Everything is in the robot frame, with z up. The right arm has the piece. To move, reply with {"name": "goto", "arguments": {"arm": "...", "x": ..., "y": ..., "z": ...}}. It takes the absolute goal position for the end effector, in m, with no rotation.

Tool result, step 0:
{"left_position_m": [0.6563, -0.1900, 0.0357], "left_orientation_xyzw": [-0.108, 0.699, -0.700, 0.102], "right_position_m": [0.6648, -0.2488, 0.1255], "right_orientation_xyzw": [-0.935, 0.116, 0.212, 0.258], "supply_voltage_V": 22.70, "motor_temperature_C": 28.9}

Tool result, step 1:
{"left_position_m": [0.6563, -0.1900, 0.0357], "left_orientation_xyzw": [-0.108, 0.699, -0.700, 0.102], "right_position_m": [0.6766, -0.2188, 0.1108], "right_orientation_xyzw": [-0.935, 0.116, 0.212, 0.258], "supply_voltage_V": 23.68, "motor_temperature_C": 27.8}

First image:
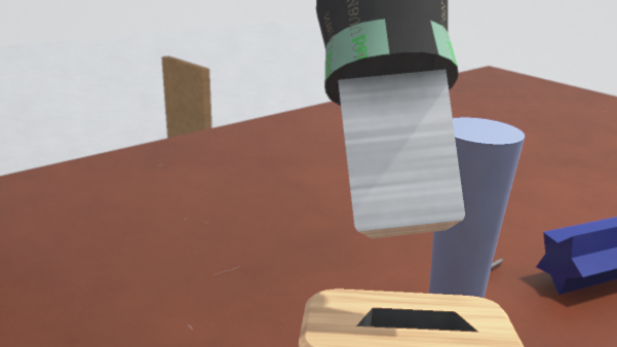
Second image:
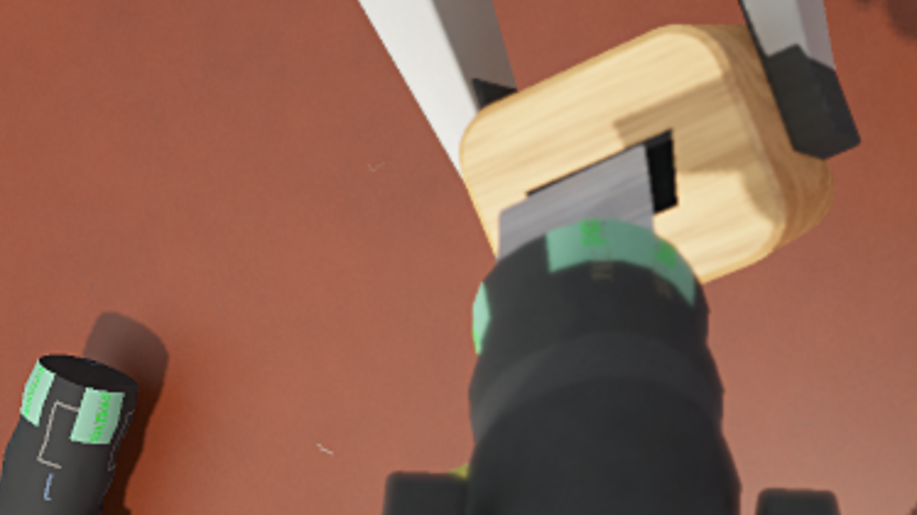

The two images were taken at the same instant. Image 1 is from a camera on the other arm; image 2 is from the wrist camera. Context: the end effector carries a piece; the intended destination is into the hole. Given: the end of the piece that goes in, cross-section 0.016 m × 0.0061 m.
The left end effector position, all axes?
[0.6563, -0.1900, 0.0357]
